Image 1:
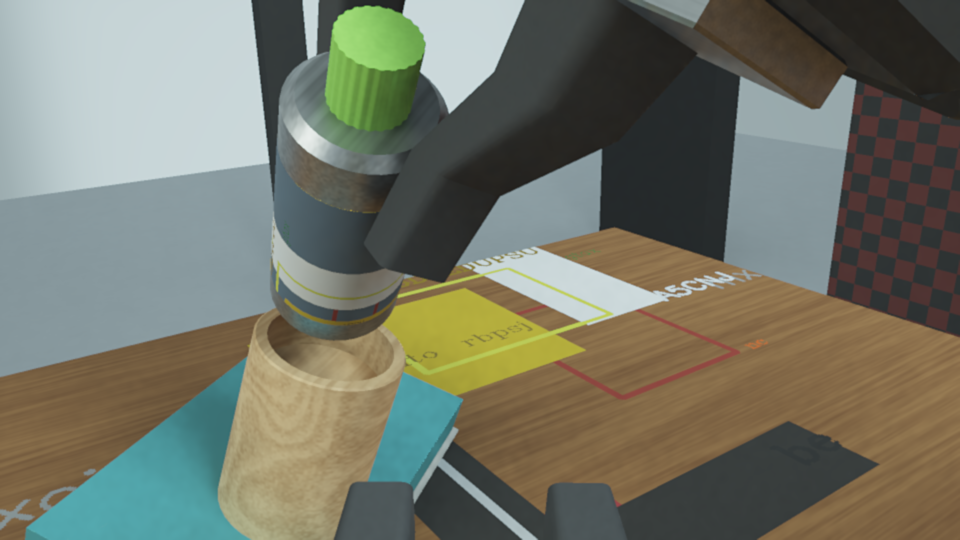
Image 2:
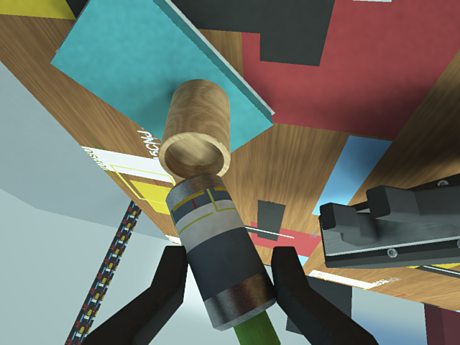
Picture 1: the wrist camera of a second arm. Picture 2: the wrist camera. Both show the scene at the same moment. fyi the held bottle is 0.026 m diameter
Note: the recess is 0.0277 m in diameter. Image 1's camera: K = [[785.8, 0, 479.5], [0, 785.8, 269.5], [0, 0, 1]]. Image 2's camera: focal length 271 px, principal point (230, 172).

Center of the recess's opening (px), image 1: (332, 342)
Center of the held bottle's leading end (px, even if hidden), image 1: (334, 289)
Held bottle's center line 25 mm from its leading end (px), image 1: (347, 218)
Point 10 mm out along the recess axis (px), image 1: (342, 303)
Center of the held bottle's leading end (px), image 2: (192, 187)
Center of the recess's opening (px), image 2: (194, 160)
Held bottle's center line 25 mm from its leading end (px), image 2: (215, 239)
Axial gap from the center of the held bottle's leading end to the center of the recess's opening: 13.5 mm
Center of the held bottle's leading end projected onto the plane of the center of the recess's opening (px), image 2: (195, 165)
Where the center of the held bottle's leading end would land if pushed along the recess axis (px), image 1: (319, 343)

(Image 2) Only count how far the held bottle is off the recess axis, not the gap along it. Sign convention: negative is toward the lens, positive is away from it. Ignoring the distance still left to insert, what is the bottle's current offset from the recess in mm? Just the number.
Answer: 2.8

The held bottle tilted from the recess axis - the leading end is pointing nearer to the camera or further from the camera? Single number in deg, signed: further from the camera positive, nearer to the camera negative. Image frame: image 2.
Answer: -13

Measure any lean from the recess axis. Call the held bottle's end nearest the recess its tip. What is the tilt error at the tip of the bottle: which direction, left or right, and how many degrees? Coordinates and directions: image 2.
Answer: Left, 27°

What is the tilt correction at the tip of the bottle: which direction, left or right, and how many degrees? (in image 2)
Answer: Right, 27°

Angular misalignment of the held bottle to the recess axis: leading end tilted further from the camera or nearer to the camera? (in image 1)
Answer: Further
